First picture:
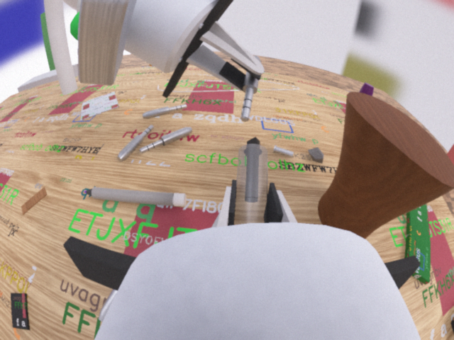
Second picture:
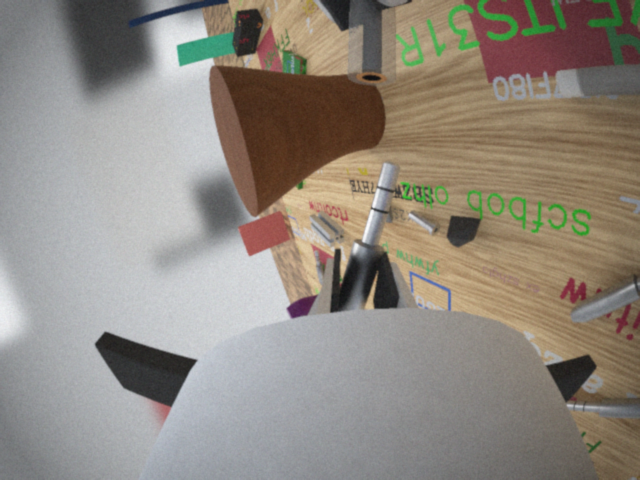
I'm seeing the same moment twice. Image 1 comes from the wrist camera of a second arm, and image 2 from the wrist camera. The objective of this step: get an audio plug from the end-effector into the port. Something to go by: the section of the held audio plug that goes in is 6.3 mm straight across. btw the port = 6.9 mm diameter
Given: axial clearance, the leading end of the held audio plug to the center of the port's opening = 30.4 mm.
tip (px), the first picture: [244, 120]
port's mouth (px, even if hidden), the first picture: [253, 152]
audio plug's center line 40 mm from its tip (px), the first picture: [251, 81]
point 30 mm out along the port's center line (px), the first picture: [253, 115]
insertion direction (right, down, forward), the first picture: [-0.09, 0.89, -0.45]
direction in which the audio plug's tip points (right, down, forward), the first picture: [-0.19, 0.93, -0.30]
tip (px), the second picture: [392, 162]
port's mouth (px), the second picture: [371, 77]
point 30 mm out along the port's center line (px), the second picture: [367, 159]
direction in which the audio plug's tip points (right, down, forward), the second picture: [0.24, -0.93, -0.27]
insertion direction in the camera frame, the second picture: [0.05, -0.97, -0.26]
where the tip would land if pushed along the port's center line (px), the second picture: [396, 79]
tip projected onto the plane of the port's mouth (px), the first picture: [242, 156]

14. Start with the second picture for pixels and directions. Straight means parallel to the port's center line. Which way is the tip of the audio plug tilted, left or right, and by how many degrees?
Right, 11 degrees

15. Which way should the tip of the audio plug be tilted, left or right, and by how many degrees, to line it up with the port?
Left, 11 degrees
